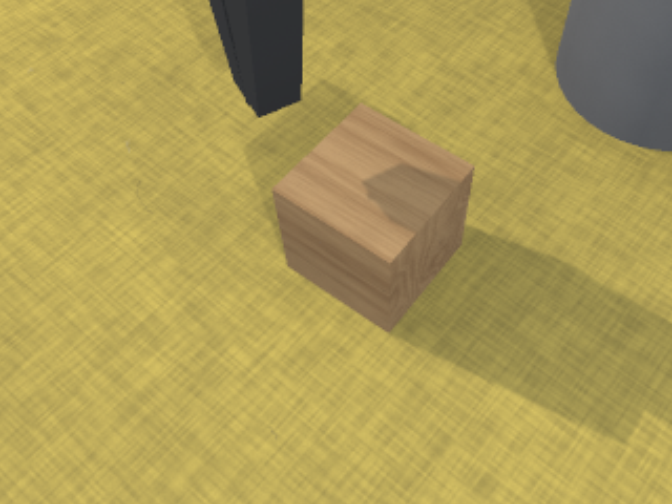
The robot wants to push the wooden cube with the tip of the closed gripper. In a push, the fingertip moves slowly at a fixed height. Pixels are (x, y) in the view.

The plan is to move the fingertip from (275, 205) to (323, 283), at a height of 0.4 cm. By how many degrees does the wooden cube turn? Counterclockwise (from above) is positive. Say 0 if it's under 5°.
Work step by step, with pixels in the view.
In the view, it goes mostly down.
The center of mass is at (375, 219). Projected to the push's height, it's at (375, 248).
The push's line passes left of the center of mass.
Pushing down, left of the center of mass, turns it counterclockwise.
Answer: 48
